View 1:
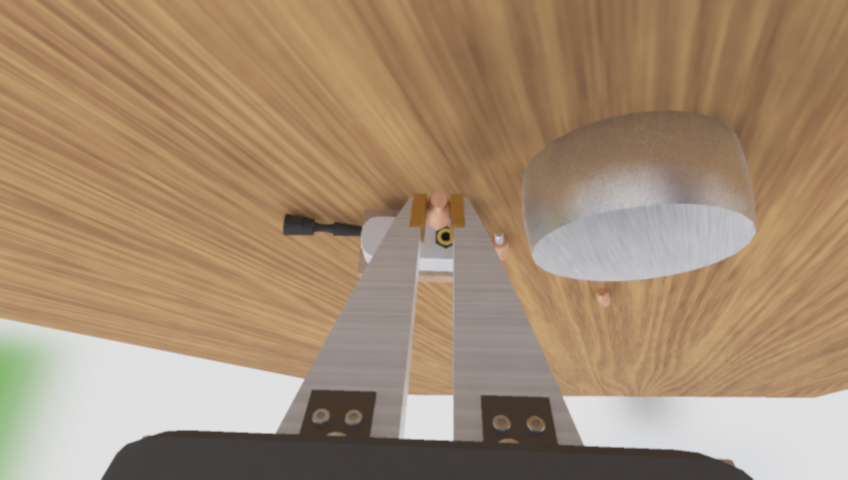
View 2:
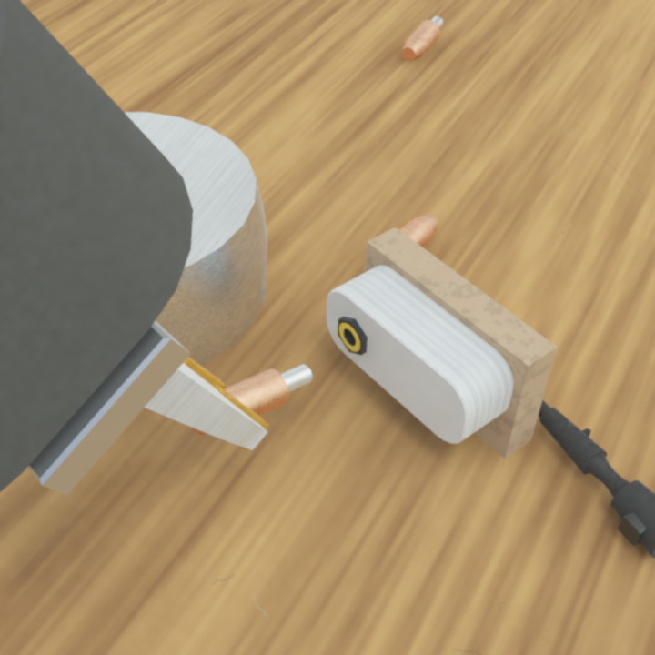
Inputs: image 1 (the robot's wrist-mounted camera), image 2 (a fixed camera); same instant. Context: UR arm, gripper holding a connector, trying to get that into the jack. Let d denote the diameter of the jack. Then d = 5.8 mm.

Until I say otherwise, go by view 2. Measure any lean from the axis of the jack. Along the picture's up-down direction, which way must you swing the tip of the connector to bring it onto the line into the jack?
Upward
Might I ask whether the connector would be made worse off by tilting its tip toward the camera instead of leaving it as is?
No
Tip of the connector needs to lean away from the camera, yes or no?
No
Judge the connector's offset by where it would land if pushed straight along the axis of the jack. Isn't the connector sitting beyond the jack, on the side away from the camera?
No
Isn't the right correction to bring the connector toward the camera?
No
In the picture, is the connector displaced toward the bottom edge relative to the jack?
Yes
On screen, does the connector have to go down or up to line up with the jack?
Up
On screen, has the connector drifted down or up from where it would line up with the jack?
Down
